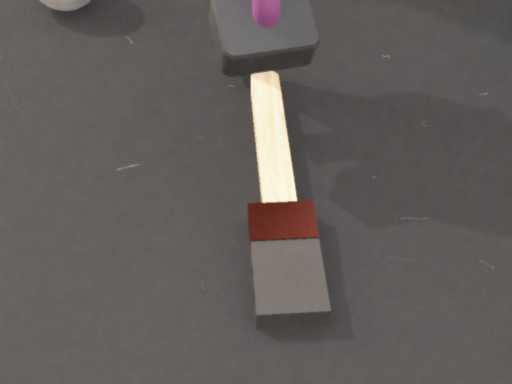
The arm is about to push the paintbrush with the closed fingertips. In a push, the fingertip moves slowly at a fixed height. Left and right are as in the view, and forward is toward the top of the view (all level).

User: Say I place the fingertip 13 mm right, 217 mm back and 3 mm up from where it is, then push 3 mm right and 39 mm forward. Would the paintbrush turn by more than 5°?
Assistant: No.
